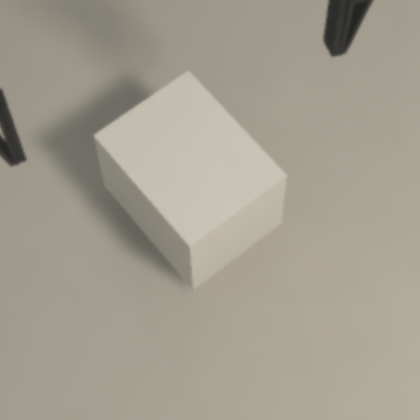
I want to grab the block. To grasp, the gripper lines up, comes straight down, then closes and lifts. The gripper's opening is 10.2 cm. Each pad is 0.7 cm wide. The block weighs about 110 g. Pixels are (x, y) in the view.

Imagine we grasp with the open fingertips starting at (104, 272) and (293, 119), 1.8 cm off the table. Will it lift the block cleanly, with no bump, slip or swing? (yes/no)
yes
